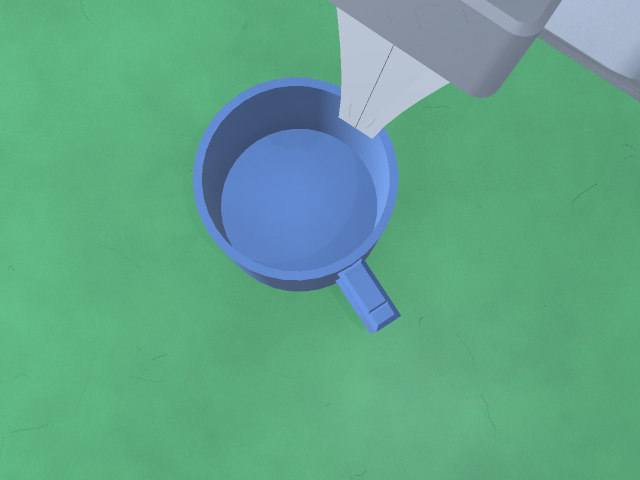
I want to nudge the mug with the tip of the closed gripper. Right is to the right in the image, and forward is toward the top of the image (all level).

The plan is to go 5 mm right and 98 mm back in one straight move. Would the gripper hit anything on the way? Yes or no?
No
